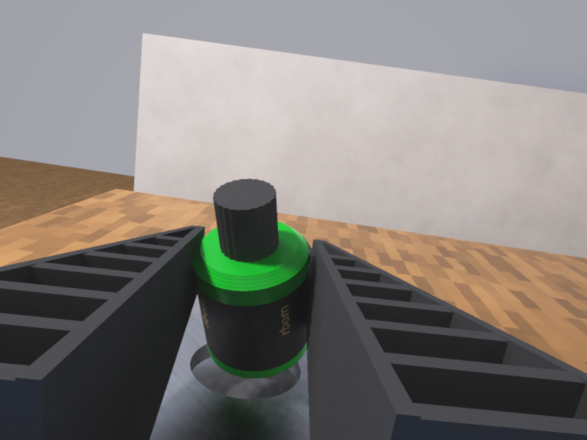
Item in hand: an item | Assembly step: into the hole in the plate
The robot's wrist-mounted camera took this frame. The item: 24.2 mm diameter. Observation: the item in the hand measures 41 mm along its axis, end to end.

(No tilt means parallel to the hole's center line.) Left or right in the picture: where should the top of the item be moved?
Right
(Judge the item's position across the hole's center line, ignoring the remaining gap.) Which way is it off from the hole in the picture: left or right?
Right
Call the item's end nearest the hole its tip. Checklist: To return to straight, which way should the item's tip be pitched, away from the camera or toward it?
The tip should be pitched 20° toward the camera.
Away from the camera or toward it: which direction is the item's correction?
Toward the camera.
